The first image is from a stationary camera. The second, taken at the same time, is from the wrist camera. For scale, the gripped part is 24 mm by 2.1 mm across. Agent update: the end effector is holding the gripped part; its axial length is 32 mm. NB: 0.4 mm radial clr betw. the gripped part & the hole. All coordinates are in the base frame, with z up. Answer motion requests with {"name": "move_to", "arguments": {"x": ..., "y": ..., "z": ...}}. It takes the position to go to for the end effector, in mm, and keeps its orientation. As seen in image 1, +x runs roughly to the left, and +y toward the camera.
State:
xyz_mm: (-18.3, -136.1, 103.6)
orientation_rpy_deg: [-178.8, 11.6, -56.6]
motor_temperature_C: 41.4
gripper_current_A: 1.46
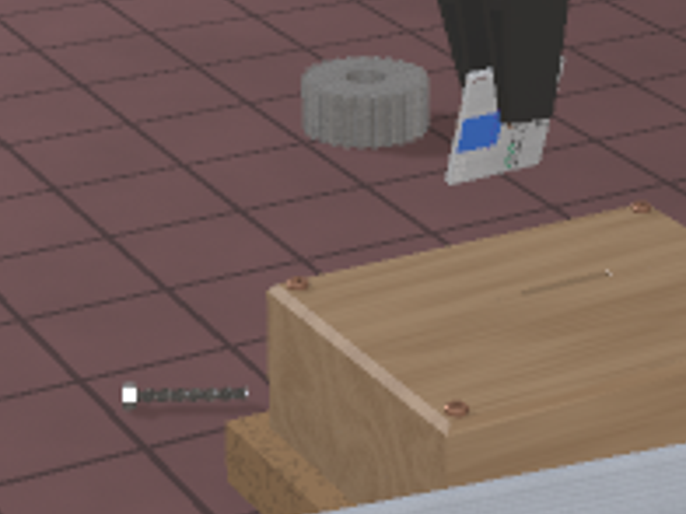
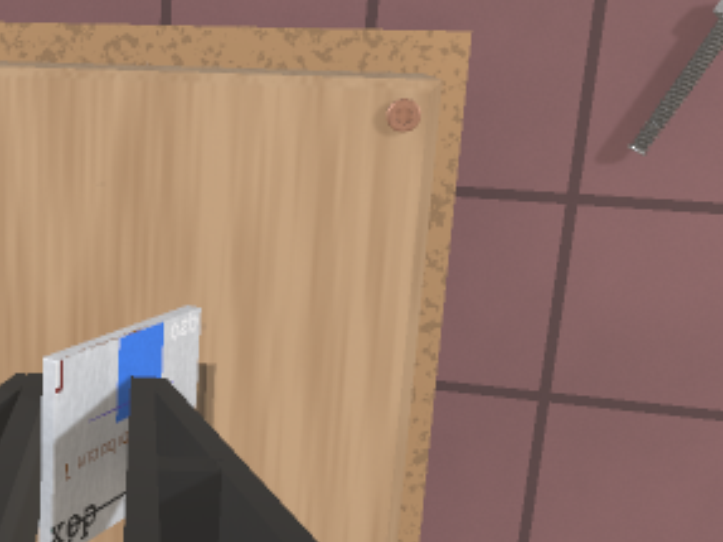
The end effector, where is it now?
(-18.3, -136.1, 103.6)
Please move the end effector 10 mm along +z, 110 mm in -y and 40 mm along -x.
{"name": "move_to", "arguments": {"x": -58.3, "y": -246.1, "z": 113.6}}
